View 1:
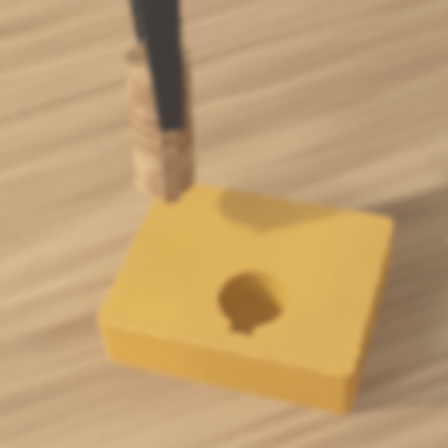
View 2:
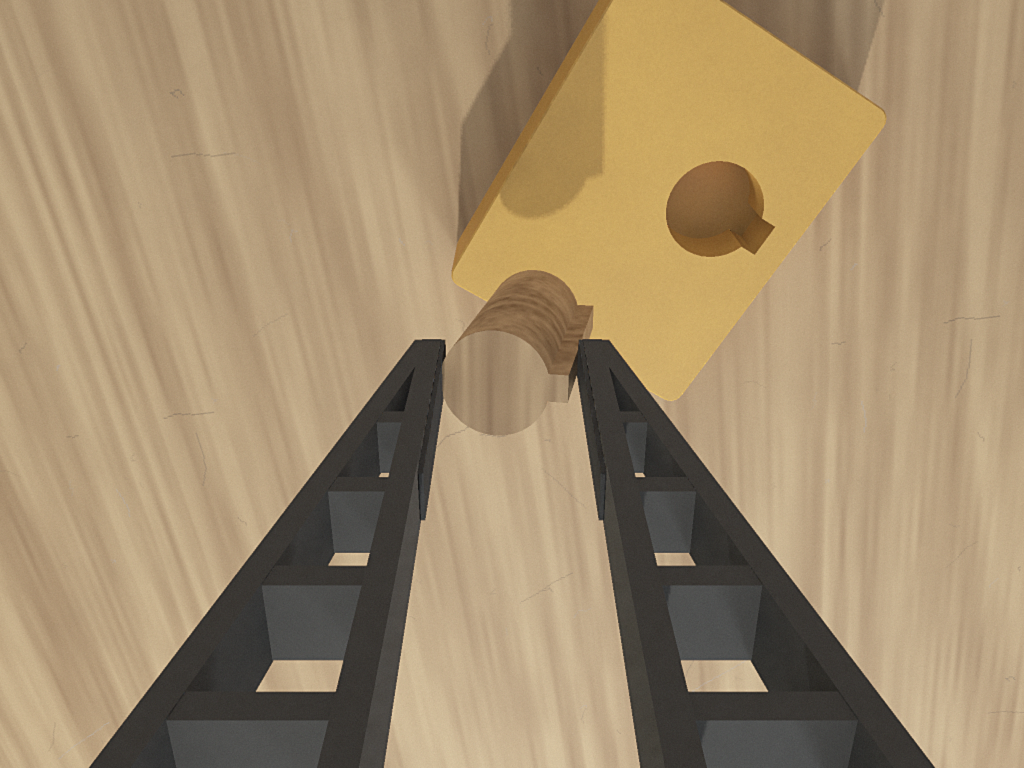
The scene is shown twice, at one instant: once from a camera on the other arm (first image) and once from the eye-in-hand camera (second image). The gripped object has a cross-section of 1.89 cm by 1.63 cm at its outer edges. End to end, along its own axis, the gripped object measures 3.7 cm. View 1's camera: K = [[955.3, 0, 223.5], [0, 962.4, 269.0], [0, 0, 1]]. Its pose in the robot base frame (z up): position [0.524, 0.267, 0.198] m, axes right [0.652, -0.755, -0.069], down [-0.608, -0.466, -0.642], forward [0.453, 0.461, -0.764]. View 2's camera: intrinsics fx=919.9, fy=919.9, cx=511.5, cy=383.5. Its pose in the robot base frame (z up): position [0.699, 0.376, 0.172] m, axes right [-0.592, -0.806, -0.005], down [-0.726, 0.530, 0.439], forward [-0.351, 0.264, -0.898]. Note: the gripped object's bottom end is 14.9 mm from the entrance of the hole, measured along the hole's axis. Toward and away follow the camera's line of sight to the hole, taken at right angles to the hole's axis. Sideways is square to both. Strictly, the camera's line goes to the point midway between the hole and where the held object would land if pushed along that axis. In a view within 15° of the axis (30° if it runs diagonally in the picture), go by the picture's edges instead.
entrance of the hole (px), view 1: [252, 298]
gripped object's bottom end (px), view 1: [165, 181]
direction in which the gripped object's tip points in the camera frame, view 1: [0.01, 0.78, 0.63]
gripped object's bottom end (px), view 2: [534, 313]
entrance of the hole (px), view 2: [714, 210]
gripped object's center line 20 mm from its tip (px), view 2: [515, 347]
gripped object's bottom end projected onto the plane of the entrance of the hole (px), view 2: [533, 285]
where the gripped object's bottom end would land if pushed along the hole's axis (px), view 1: [171, 218]
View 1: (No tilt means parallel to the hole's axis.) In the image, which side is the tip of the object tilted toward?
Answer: Left
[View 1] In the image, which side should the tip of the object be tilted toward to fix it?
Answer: Right
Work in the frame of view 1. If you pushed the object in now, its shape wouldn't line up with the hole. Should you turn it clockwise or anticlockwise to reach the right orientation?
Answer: Turn it clockwise.
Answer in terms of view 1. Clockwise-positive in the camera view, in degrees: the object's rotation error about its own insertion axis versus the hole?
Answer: -30.5°
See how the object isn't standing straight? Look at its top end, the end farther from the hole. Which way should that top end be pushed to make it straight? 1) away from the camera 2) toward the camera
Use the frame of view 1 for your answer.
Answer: 2
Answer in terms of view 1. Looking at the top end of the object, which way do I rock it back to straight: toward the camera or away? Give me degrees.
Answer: Toward the camera, 10.6°
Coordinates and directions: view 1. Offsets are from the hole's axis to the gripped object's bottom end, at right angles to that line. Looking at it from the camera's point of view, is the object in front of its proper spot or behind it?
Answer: behind
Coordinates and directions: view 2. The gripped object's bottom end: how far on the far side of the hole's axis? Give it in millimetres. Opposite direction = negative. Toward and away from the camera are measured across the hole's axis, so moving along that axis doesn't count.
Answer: 2.3
